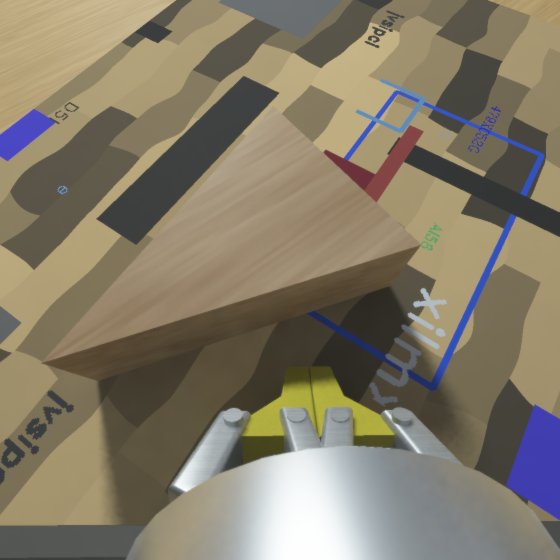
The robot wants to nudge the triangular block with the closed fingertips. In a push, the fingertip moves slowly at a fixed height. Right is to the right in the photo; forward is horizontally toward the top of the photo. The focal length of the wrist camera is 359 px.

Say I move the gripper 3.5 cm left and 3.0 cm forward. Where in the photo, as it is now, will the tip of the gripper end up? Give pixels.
(204, 297)

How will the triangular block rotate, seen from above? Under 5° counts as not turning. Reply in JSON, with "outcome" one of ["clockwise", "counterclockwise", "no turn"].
{"outcome": "clockwise"}

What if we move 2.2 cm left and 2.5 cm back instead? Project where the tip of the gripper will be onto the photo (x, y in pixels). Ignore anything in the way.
(231, 478)
